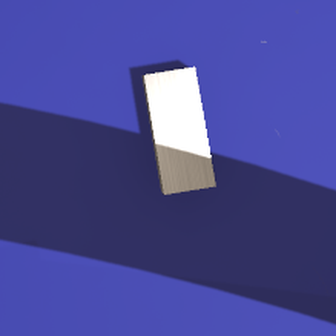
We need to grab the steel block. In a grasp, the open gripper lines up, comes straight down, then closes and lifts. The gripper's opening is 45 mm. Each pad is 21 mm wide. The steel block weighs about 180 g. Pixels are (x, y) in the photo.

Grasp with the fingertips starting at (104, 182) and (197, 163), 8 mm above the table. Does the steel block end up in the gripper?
No
